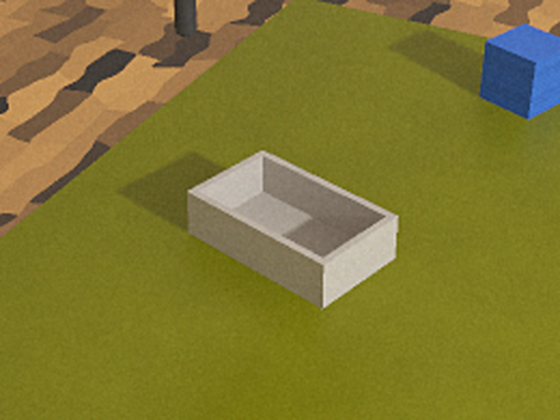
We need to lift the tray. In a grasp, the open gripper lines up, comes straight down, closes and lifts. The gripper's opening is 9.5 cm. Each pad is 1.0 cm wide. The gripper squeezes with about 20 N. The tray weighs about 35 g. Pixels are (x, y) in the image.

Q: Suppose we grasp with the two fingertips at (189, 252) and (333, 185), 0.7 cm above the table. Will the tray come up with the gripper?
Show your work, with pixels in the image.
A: Way in: clear.
The fingers overlap it by 1.8 cm from their tips.
Width at the pads: 5.4 cm
Once gripped, the pads press on it about 5° from head-on.
Weight: about 35 g
Center of mass: (290, 230), 2.0 cm horizontally from the middle of where it's gripped
The pads can hold that.
Answer: Yes.
